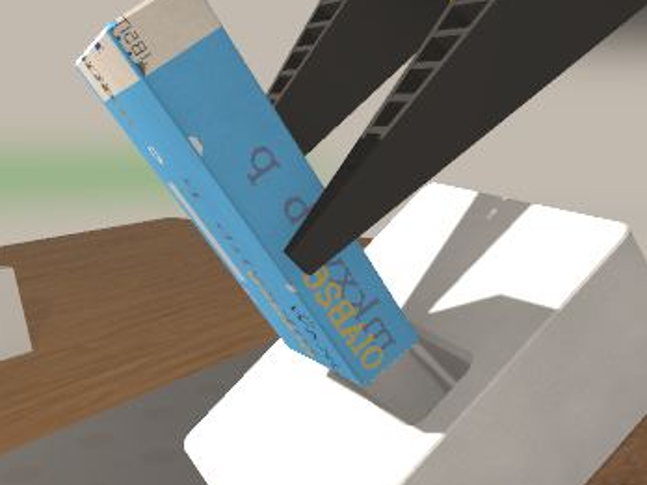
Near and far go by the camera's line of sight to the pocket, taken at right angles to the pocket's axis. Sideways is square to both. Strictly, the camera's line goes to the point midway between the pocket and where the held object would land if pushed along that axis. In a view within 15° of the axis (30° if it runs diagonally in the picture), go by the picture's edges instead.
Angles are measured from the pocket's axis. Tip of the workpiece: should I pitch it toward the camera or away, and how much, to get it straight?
Away, 6.3°

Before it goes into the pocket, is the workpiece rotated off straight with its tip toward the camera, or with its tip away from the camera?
It's rotated with its tip toward the camera.

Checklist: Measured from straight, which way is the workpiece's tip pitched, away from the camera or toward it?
The tip is pitched 6.3° toward the camera.

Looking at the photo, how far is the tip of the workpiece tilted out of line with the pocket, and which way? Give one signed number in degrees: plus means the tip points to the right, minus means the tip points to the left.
-8.4°

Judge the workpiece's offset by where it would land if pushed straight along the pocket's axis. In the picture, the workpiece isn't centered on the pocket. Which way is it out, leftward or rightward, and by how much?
Leftward, 6 mm

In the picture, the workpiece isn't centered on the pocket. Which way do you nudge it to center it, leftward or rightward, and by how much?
Rightward, 6 mm

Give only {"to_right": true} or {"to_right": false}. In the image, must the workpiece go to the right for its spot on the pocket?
{"to_right": true}

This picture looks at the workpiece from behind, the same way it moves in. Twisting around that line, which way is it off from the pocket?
Counterclockwise.

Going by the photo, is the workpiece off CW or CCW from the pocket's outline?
It's off 3.1° CCW.
